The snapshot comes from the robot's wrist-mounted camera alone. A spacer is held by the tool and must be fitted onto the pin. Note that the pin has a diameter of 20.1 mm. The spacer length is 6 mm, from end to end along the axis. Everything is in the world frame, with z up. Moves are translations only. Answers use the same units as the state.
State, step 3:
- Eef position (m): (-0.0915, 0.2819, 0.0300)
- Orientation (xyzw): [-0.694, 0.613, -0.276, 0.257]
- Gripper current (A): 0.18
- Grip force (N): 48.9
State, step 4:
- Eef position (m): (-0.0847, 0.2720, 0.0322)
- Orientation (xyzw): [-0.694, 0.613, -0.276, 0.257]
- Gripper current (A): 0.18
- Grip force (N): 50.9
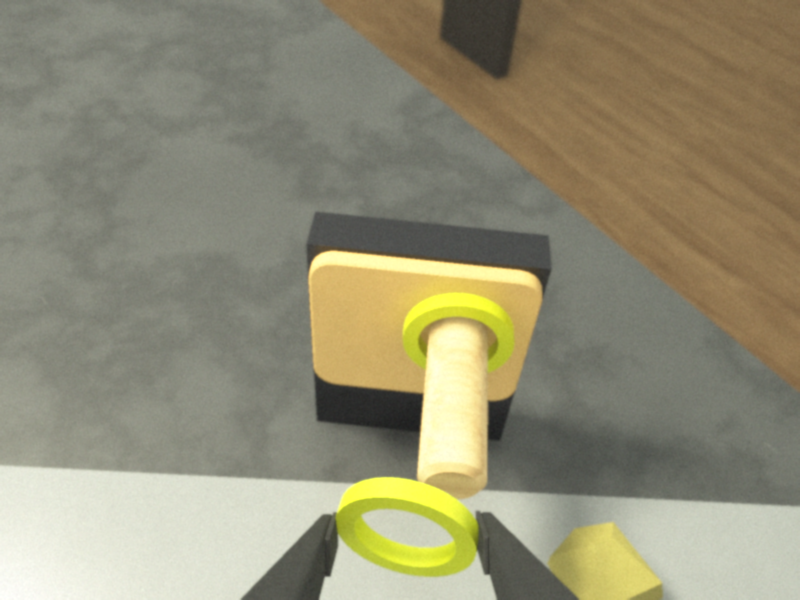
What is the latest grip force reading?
50.9 N
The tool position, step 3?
(-0.0915, 0.2819, 0.0300)
